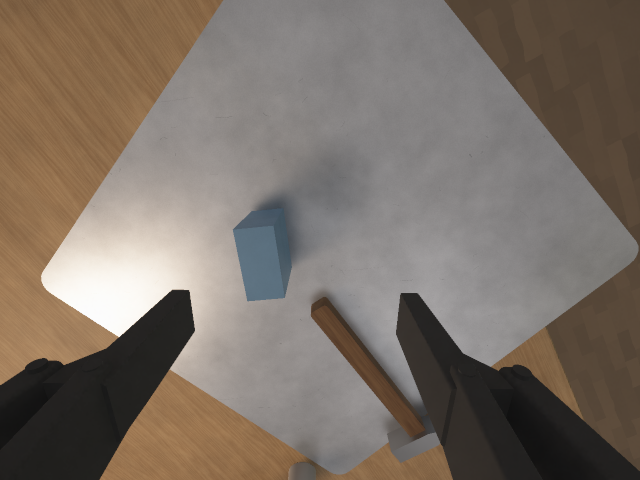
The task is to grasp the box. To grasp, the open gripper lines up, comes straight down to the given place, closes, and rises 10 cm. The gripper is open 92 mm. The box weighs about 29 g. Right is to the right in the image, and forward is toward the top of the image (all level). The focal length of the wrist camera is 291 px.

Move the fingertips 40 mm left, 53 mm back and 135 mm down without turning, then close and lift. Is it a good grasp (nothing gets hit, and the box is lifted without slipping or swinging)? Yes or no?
Yes

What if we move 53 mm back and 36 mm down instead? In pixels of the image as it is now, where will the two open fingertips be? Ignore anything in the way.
(228, 353) and (376, 355)

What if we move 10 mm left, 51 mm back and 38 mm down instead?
(212, 348) and (359, 350)
